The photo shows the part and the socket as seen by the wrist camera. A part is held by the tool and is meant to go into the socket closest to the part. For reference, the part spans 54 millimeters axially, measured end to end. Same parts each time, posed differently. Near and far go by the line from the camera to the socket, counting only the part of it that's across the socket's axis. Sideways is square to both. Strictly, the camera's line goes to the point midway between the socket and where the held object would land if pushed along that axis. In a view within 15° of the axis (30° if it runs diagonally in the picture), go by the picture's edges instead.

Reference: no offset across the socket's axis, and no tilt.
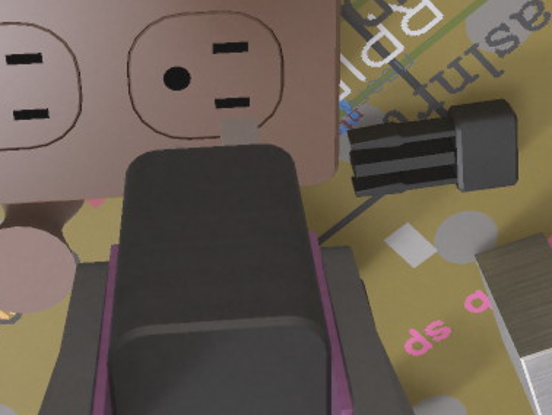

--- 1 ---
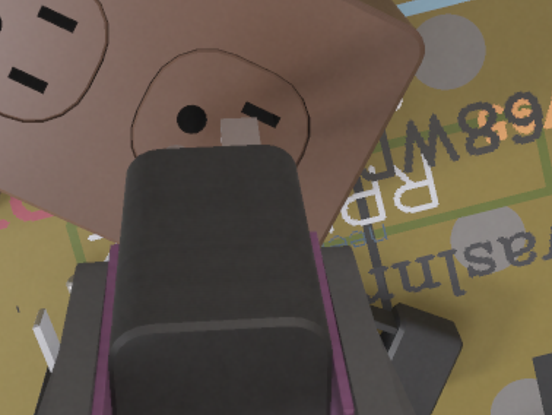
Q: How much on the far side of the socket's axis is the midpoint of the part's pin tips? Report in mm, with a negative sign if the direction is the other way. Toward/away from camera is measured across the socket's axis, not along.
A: 0.3

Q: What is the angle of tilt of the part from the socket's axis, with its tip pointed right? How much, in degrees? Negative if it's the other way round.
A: -2

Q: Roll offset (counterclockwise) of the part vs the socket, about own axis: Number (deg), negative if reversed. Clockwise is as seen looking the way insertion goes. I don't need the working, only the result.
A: 28

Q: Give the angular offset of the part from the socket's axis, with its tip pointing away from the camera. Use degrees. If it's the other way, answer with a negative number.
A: -11

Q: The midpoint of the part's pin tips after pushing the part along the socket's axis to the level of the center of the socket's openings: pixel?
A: (209, 134)

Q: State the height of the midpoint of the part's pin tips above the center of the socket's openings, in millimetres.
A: 8.6 mm

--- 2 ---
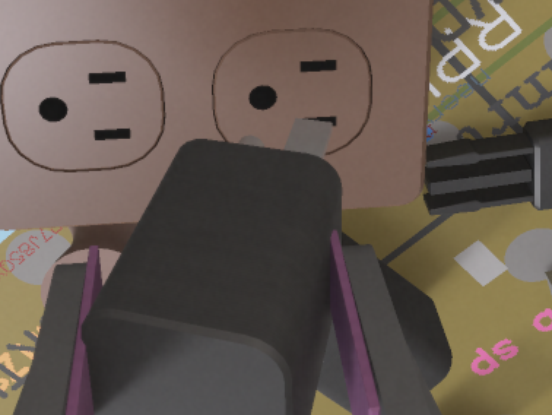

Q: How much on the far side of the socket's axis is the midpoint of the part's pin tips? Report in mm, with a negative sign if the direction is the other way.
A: -3.0

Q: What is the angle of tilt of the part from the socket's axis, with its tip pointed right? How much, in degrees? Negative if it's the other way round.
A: 19

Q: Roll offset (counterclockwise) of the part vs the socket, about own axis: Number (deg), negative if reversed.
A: 0

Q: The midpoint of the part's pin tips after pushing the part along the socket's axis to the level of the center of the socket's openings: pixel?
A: (273, 86)

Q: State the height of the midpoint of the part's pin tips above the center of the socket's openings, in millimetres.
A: 21.4 mm

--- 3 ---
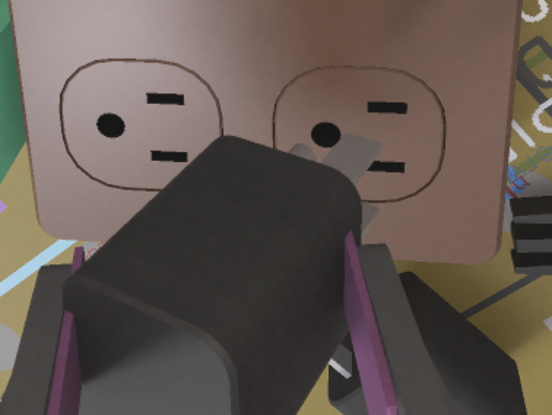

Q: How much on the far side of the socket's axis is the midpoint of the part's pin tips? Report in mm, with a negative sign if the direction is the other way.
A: -3.3

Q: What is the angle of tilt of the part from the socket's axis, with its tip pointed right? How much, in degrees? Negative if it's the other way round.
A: 24

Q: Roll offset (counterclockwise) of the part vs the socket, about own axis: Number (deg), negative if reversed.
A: 0

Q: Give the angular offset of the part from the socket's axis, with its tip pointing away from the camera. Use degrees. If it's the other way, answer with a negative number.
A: 0

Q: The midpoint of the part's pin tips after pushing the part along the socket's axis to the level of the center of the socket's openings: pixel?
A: (337, 120)

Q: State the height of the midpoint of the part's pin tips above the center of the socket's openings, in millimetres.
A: 13.4 mm

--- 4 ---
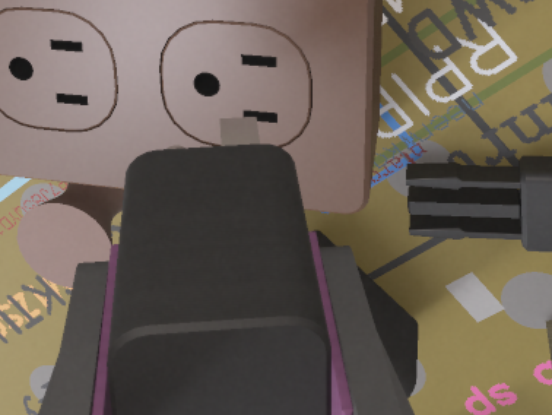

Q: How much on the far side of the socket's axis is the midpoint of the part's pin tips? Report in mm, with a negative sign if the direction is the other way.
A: -2.2

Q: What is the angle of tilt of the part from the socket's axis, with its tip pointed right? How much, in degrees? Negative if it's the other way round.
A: -15

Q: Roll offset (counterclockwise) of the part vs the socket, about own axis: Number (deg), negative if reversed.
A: 0

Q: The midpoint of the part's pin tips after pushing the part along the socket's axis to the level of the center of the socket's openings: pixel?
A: (241, 79)

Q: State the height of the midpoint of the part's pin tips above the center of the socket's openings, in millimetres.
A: 26.2 mm

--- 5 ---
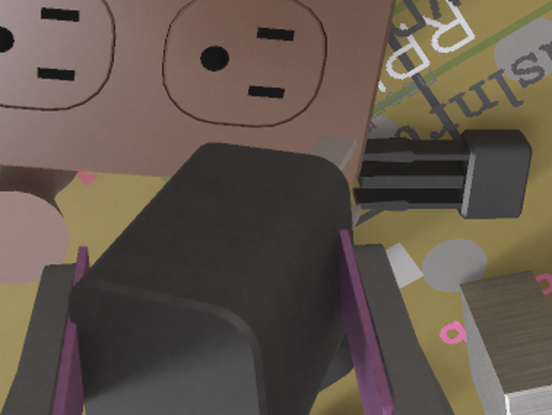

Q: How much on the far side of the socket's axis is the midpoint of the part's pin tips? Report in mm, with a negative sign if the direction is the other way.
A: 9.9

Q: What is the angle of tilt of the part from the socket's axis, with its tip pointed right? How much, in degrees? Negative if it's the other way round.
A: 26

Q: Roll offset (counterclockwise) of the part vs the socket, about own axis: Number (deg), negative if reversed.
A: 14

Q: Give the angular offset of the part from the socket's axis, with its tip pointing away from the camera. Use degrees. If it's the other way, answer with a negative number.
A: 8

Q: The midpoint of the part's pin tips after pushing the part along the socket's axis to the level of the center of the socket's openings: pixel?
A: (296, 96)

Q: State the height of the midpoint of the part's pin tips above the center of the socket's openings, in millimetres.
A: 23.9 mm

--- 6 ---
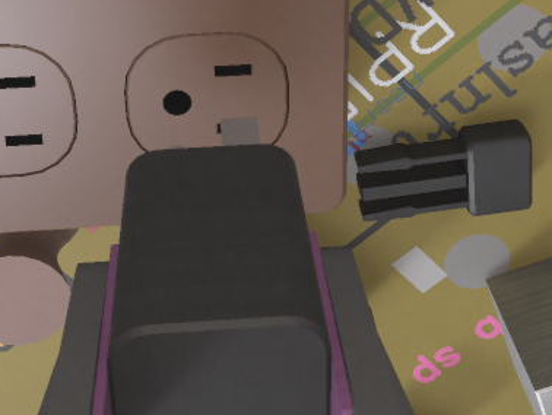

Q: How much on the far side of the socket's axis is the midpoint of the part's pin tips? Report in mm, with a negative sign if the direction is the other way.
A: 0.0

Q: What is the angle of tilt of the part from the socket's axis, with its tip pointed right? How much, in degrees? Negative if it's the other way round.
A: 0

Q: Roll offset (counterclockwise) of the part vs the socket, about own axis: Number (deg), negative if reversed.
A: 0

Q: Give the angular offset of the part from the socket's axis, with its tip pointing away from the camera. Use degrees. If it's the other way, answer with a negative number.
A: 0

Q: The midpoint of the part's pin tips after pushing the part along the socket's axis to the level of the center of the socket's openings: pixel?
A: (207, 101)

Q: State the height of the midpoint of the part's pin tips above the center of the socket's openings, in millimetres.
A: 17.3 mm

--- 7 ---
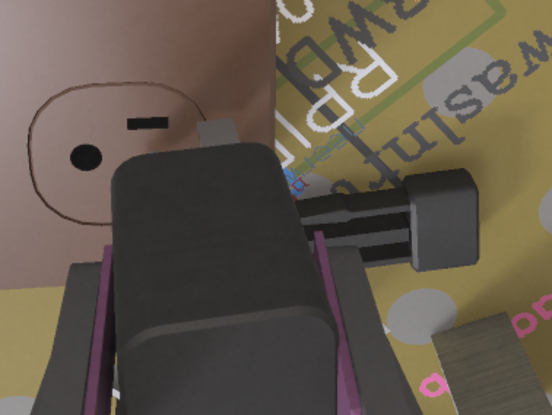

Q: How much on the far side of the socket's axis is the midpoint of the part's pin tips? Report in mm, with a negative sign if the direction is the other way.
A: -0.8

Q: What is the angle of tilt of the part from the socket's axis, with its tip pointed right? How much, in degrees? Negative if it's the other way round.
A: -5

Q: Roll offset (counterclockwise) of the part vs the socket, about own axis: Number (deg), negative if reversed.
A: 1

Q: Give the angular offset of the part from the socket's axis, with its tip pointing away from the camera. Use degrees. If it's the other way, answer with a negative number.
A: 1

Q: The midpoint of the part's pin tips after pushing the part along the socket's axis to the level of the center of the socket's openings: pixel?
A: (186, 152)

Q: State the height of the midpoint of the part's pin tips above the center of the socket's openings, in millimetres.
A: 1.6 mm
